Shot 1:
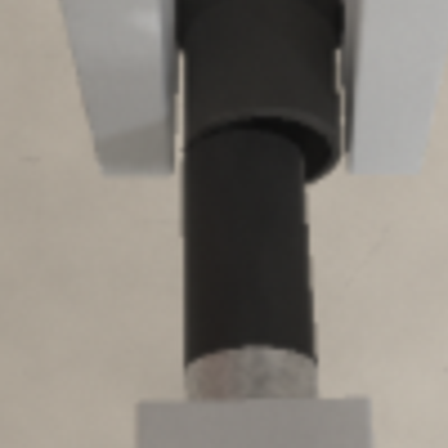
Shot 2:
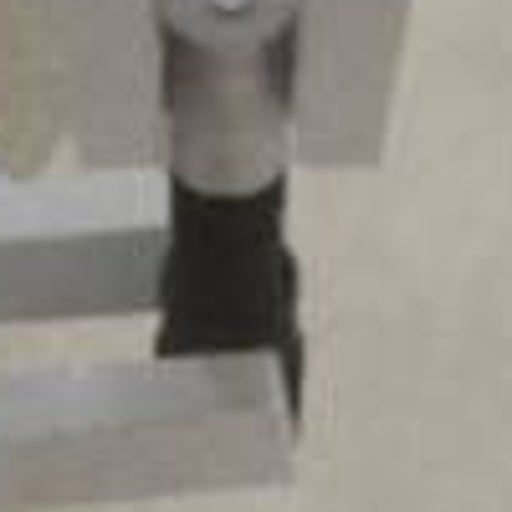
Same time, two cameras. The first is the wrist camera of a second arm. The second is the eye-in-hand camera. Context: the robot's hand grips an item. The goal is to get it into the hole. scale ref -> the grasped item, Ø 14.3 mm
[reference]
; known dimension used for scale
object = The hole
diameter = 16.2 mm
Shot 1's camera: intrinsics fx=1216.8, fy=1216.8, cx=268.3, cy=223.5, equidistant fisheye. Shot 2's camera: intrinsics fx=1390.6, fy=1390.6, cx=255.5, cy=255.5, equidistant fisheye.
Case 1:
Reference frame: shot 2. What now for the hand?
Shift the item 0.24 cm farther from the camera. Then slide it straight in.

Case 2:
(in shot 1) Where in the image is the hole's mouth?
(263, 155)

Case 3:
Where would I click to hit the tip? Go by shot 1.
(242, 160)

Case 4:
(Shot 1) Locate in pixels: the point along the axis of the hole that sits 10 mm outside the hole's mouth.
(265, 229)

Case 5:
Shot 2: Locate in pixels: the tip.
(226, 285)

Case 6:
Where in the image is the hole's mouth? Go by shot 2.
(228, 274)

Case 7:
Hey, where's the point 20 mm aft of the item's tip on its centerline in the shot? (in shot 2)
(227, 187)

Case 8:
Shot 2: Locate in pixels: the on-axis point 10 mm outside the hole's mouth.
(228, 228)

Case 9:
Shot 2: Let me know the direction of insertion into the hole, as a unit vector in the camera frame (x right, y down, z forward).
[-0.01, 0.60, 0.80]

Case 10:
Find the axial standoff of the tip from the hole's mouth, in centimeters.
0.09

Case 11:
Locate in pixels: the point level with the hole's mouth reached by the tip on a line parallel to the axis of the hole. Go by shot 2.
(226, 289)

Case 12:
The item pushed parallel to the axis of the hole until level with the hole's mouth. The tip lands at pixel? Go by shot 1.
(242, 154)

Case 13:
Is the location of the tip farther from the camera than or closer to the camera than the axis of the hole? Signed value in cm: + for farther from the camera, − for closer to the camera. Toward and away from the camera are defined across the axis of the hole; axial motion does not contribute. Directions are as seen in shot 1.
-0.03

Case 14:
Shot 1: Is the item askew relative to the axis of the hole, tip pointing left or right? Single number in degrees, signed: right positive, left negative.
-1
